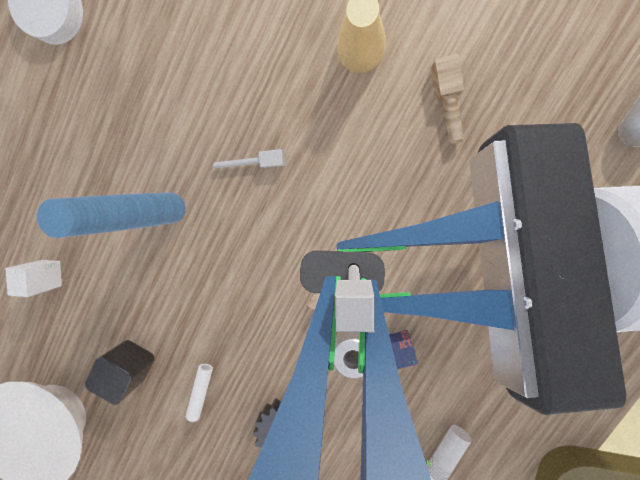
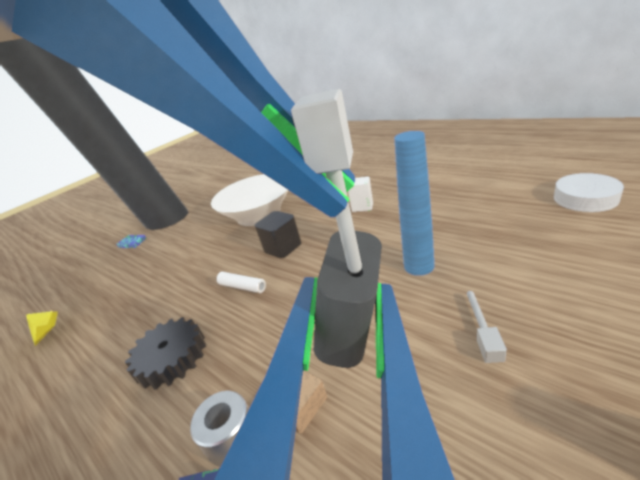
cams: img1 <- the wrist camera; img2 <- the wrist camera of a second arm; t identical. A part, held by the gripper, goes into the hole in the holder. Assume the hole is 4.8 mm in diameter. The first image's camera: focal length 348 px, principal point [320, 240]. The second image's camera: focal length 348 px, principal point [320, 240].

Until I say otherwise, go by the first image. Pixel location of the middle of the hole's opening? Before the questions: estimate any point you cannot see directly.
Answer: [353, 269]

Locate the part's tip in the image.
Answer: [353, 268]

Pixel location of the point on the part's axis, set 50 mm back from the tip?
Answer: [354, 311]

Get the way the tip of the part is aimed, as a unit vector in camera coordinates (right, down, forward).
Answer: [0.09, -0.15, 0.98]

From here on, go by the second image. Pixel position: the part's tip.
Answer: [355, 271]

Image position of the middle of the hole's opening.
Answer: [355, 271]

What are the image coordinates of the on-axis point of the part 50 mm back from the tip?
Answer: [318, 107]

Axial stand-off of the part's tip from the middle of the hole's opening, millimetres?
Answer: 0 mm

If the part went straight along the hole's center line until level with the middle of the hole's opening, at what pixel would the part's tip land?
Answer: [355, 271]

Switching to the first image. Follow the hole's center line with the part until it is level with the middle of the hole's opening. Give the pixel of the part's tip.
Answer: [353, 268]

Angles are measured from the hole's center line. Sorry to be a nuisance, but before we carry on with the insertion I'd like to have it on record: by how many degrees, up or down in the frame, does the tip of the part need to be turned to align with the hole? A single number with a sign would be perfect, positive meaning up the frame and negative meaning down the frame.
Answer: -16.2°

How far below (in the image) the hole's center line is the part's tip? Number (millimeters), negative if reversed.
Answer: 0

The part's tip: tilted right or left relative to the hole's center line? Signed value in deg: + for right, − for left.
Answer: 1.0
